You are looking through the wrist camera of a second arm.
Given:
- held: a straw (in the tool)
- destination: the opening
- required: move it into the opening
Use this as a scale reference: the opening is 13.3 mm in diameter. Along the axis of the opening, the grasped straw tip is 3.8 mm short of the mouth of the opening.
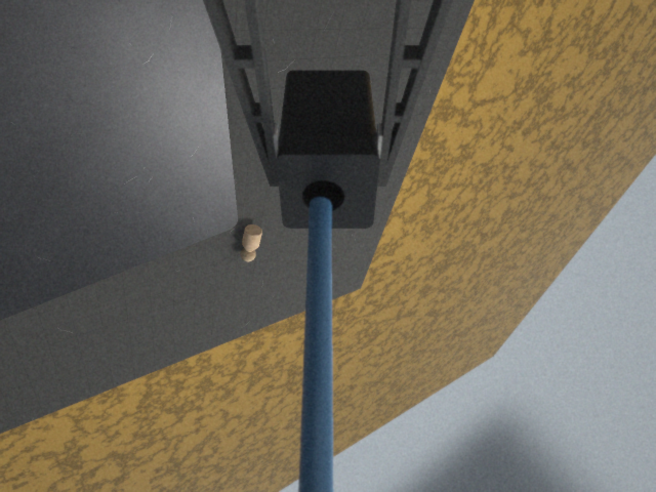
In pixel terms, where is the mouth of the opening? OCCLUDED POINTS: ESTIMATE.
[323, 197]

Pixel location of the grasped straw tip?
[320, 205]

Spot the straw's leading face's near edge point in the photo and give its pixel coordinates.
[320, 197]

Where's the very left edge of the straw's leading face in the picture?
[309, 205]

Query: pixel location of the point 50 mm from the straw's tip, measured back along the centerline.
[318, 353]

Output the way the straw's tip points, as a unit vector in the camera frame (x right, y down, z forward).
[0.00, -0.75, 0.66]

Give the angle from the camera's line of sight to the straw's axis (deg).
43 degrees

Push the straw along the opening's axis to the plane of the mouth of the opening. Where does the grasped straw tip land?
[320, 196]

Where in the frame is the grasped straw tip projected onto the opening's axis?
[323, 205]

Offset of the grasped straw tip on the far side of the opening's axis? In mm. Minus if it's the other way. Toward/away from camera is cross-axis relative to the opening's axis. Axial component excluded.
-0.1

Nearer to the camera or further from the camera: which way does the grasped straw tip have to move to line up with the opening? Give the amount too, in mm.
further, 0.1 mm

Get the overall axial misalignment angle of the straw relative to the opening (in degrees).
0 degrees
